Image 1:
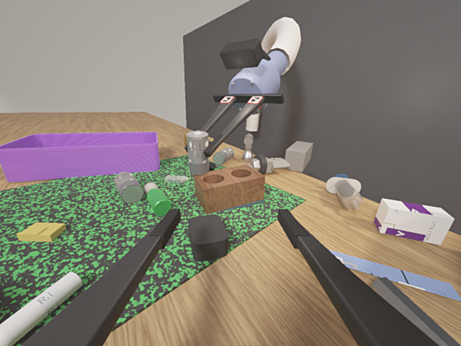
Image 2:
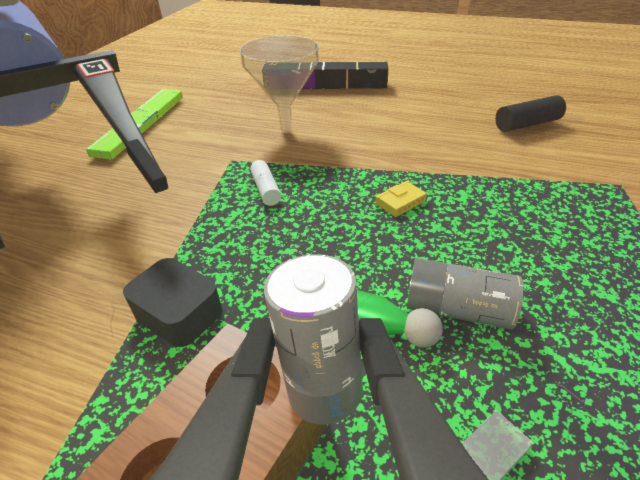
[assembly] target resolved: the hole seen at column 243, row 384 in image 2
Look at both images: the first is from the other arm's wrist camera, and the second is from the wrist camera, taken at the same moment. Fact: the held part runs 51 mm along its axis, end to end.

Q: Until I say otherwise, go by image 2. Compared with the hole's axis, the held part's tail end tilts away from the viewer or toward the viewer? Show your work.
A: If it were straight, the held part would be seen about 33° from end-on
It's seen about 35° from end-on
Its tail end leans 35 - 33 = 2° away from the viewer, so its tip points toward the viewer
=> Away

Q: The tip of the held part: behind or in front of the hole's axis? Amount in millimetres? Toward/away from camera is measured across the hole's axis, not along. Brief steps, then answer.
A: Image 2: tip at (325, 390), hole at (243, 384)
Image 1: tip at (199, 170), hole at (213, 178)
Let g be the gap along the axis, d the offset away from image 2's camera, and s the offset to the right in image 2
s ≈ 28.6 mm
In image 2 it looks -8.2 mm out along the axis: 0.57 g + 0.81 d - 0.12 s = -8.2
In image 1 it looks 12.8 mm out along the axis: 0.91 g - 0.34 d + 0.25 s = 12.8
Solving: g = 3.2 mm, d = -8.1 mm
=> In front, 8.1 mm

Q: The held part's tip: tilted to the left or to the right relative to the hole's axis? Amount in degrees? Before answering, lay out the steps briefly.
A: Tip at (325, 390)
50 mm back along its center line: (309, 281)
If it were straight, that would be at (328, 285)
The difference has a component of 18.4 px to the left
At about 3.58 px/mm, that's 18.4 / 3.58 = 5.1 mm
Its tail end leans asin(5.1 / 50) = 6° that way, so its tip points to the right
=> Right, 6°
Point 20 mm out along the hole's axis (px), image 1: (212, 163)
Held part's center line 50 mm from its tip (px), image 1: (197, 133)
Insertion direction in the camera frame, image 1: [0.03, 0.92, 0.40]
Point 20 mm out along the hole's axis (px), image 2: (237, 348)
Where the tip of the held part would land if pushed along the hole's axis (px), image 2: (325, 395)
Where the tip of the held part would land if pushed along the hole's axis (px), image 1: (199, 172)

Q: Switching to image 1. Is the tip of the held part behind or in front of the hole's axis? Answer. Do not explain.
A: Behind

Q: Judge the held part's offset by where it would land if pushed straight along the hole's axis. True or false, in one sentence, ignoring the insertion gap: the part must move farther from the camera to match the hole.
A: False, it must not move farther from the camera.

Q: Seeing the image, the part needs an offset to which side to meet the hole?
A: The right

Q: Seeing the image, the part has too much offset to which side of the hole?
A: The left
